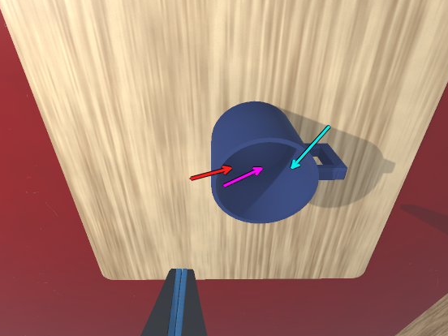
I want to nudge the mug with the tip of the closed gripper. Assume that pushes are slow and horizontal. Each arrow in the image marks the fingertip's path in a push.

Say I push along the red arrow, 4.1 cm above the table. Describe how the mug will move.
It slides along with almost no turn.
